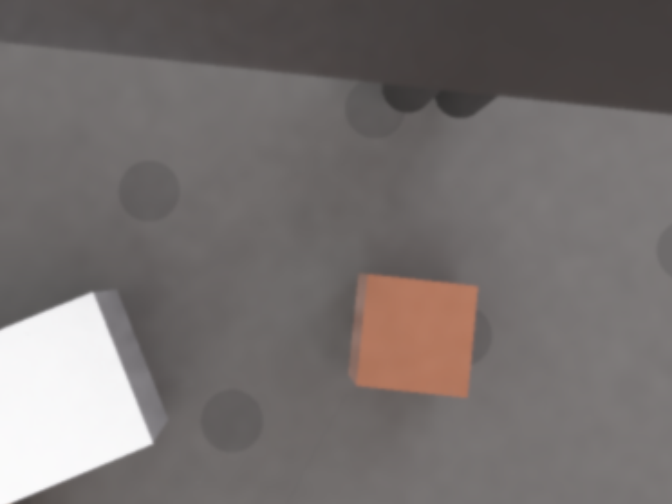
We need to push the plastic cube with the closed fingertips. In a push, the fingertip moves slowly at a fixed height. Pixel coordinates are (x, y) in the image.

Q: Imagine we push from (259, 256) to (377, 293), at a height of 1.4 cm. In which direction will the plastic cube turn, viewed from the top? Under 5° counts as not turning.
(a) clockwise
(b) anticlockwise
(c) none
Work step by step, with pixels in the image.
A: In the image, it goes mostly right.
The center of mass is at (410, 332).
The push's line passes above the center of mass.
Pushing right, above the center of mass, turns it clockwise.
Answer: a
